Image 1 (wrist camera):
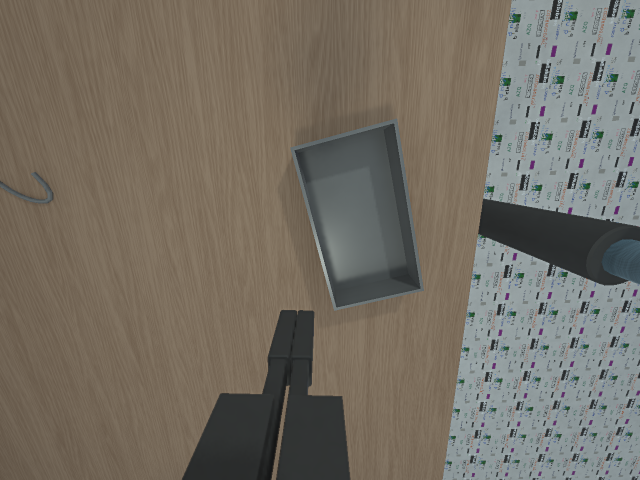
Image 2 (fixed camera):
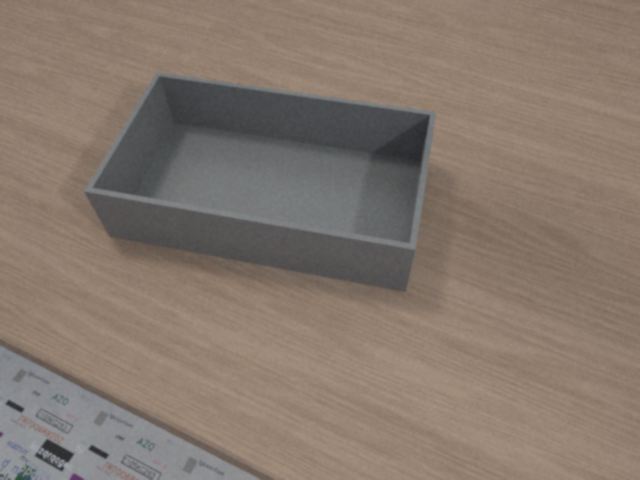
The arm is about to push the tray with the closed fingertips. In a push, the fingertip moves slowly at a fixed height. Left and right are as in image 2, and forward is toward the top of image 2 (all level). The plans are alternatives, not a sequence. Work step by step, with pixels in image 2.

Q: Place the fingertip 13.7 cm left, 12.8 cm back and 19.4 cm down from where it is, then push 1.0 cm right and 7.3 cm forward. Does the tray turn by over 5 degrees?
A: Center of mass: (273, 182)
Path: (75, 237) to (115, 153)
Looking along the push, its line passes 10.9 cm left of the center of mass.
Pushing on the left turns it clockwise.
Answer: Yes.

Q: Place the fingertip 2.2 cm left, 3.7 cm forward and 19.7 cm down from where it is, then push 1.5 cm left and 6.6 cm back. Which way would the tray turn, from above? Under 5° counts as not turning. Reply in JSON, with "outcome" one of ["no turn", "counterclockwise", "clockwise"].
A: Center of mass: (273, 182)
Path: (271, 70) to (246, 128)
Looking along the push, its line passes 2.6 cm right of the center of mass.
Pushing on the right turns it counterclockwise.
Answer: {"outcome": "counterclockwise"}
